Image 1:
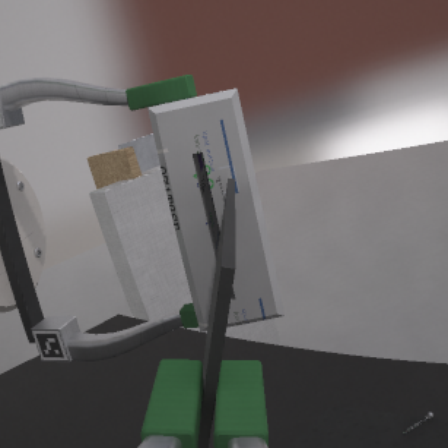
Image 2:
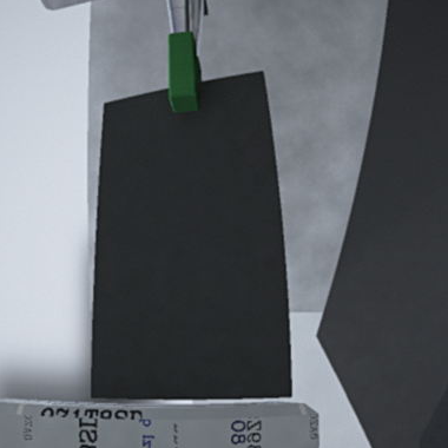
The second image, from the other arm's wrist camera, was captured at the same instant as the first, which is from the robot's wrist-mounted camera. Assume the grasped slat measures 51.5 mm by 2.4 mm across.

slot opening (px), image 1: [214, 229]
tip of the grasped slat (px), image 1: [221, 253]
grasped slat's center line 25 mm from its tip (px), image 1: [219, 278]
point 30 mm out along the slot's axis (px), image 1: [210, 256]
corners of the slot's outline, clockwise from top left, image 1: [192, 154], [202, 151], [235, 299], [225, 301]
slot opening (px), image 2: [152, 405]
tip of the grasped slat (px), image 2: [186, 399]
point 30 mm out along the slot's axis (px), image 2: [152, 285]
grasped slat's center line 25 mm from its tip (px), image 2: [185, 300]
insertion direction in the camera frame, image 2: [0.00, 0.97, -0.26]
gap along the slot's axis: 1 mm
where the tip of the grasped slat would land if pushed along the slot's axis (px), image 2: [186, 405]
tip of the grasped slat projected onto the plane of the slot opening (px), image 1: [221, 252]
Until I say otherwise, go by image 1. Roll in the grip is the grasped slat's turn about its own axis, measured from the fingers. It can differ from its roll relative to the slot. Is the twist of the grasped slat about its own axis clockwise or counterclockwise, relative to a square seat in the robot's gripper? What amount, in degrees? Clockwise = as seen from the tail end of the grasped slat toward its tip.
clockwise, 8.0 degrees
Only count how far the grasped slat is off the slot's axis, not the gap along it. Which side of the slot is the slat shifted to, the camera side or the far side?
The far side, 8 mm.
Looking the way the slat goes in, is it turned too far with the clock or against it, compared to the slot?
With it
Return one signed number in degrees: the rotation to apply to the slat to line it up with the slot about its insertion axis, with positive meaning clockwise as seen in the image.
-19.8
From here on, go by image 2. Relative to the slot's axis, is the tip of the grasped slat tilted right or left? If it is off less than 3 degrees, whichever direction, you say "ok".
ok
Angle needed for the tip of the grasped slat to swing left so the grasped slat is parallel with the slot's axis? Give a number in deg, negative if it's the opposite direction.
0.0
